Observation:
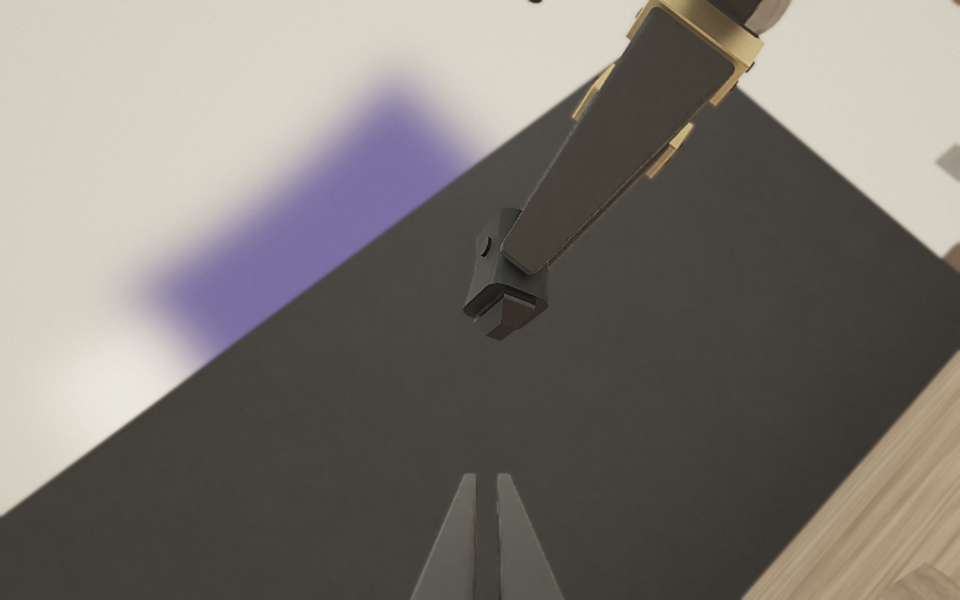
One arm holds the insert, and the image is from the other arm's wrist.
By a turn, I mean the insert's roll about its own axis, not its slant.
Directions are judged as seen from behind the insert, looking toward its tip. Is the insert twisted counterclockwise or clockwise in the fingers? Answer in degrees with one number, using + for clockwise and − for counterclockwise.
-7
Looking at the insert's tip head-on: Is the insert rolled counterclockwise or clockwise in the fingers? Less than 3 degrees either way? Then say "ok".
clockwise
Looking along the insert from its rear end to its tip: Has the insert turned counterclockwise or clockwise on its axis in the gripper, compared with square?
counterclockwise
